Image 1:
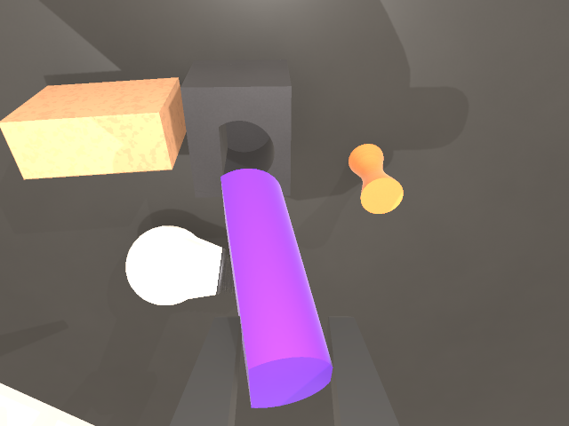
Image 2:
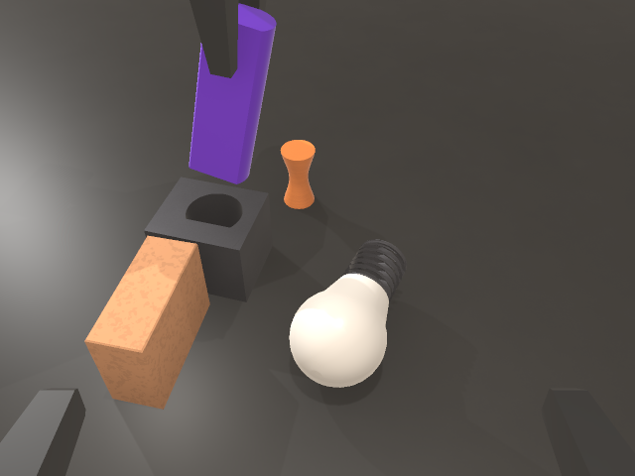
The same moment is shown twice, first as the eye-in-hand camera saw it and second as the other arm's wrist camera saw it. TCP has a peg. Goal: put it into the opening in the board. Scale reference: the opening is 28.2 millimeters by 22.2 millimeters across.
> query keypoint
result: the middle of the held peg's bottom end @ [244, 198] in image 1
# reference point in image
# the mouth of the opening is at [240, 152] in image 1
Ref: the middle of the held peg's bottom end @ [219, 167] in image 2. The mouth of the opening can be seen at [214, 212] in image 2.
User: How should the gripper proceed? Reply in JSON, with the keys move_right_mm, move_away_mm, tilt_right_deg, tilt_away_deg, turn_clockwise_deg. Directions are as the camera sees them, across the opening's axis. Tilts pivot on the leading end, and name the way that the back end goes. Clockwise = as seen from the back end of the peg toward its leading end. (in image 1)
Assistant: {"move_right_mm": -3.1, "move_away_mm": -4.9, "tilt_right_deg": -10, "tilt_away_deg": -10, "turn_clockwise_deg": 0}
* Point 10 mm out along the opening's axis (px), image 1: [239, 164]
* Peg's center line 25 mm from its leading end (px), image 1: [254, 249]
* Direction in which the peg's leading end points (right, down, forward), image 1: [-0.19, -0.69, 0.69]
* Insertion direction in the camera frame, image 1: [-0.04, -0.56, 0.83]
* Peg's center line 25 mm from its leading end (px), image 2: [226, 120]
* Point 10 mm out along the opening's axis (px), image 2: [211, 197]
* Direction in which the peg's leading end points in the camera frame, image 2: [-0.22, 0.75, 0.63]
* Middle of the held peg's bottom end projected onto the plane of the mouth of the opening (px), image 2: [226, 211]
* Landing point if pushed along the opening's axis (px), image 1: [247, 164]
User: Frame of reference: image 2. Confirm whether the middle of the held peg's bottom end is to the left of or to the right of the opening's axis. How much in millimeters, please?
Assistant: 5.8 mm right
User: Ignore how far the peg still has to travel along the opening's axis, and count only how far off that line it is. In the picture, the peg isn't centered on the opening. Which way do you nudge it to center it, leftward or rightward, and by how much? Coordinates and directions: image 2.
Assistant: Leftward, 5.8 mm
